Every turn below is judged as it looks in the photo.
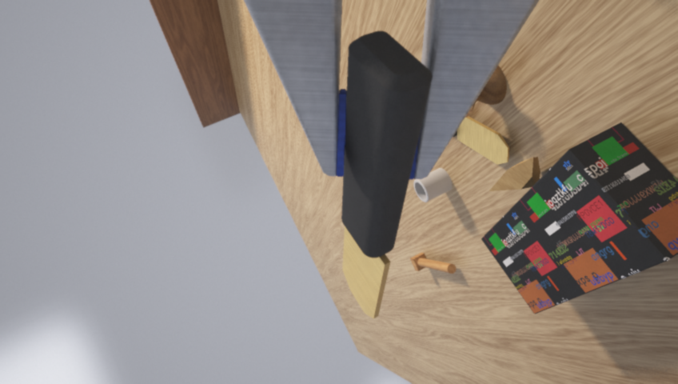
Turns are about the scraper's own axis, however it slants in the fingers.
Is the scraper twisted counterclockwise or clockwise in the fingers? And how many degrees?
31° counterclockwise

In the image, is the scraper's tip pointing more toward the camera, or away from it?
away
